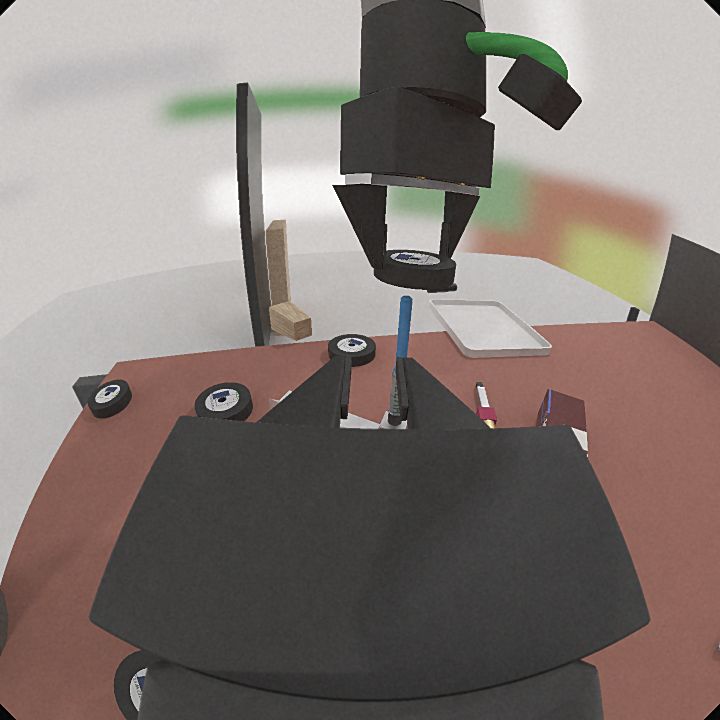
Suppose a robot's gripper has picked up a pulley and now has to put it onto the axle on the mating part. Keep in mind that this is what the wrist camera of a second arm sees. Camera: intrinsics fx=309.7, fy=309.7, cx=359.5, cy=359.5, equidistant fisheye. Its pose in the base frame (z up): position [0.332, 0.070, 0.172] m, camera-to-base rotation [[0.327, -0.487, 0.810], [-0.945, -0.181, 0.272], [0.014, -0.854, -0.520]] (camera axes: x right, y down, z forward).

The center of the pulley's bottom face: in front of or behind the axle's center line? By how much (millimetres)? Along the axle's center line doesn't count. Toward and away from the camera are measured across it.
behind, 8.8 mm
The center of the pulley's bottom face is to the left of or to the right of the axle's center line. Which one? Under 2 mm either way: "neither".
right
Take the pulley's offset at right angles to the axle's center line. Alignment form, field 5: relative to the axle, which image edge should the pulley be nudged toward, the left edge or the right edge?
Left edge
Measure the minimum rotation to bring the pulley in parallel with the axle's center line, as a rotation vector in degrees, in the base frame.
[-1, 1, 0]
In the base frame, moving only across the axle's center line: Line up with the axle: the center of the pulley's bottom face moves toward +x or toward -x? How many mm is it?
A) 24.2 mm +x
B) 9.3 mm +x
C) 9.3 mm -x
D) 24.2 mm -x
C
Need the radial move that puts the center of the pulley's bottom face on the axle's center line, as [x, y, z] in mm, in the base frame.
[-9.3, 2.0, 0.0]
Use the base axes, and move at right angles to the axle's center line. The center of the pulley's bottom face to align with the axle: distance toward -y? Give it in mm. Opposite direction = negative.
-2.0
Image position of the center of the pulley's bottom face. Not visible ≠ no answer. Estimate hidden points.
[413, 276]
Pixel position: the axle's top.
[406, 296]
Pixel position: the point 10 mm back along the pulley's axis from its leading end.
[415, 261]
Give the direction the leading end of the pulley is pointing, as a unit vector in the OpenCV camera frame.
[-0.02, 0.85, 0.53]
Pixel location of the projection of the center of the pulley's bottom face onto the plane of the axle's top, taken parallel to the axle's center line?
[412, 292]
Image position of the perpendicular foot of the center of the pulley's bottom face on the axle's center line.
[408, 280]
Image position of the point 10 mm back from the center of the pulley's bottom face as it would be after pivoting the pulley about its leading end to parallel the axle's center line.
[414, 261]
